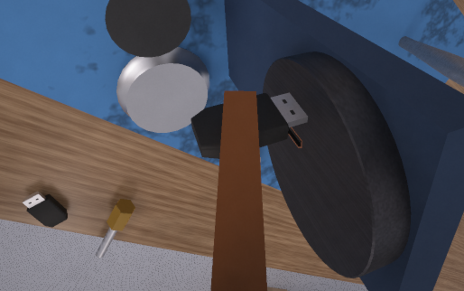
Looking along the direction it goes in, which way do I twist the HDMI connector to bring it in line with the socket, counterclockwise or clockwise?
Twist it 7° counterclockwise.

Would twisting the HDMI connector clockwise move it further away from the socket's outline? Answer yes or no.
Yes

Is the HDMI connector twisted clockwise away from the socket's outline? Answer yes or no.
Yes

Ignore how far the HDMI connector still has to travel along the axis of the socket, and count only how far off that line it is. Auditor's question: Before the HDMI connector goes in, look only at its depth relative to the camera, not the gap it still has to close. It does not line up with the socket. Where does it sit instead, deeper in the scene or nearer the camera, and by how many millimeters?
Nearer the camera, 23 mm

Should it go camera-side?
No.

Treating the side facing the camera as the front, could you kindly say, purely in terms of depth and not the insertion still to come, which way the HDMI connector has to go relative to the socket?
Toward the back

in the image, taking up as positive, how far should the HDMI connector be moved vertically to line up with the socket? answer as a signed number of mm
-9 mm

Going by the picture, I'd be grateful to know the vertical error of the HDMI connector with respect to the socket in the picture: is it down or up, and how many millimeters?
Up, 9 mm

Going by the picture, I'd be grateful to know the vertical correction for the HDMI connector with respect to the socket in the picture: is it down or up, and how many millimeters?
Down, 9 mm
